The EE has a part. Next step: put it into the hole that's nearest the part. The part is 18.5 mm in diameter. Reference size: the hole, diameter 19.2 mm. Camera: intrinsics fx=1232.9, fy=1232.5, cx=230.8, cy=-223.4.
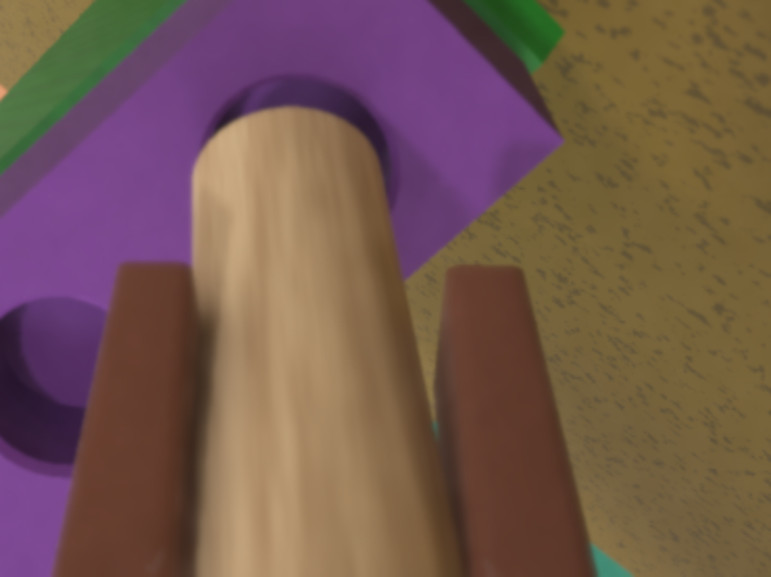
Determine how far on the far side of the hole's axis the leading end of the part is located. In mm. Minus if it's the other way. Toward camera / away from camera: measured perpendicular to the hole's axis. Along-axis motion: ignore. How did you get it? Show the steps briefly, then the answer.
Tip at x=285, y=174, hole at x=298, y=171
Gap along the axis ≈ 5.2 mm
Pushed straight in, it lands at x=286, y=152
Its miss has a component of 18.0 px towards the camera
Scale that way ≈ 9.33 px/mm
Offset = 18.0 / 9.33 = 1.9 mm
Answer: -1.9
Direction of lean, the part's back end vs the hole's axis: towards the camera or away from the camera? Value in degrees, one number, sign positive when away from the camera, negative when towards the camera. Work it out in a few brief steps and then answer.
Tip at x=285, y=174
30 mm back along its center line: x=315, y=450
If it were straight, that would be at x=277, y=347
The difference has a component of 113.7 px away from the camera
At about 12.43 px/mm, that's 113.7 / 12.43 = 9.1 mm
Its back end leans asin(9.1 / 30) = 18° that way, so its tip points towards the camera
Answer: 18
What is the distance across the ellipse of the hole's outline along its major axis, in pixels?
187 px
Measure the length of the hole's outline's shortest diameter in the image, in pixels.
177 px
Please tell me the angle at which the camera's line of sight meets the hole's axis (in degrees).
24°
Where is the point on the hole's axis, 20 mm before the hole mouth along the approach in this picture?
x=296, y=269
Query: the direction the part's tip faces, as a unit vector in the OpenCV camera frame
[-0.04, -0.41, 0.91]
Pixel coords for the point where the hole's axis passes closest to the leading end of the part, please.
x=297, y=193
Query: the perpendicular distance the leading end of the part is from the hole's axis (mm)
2.3 mm
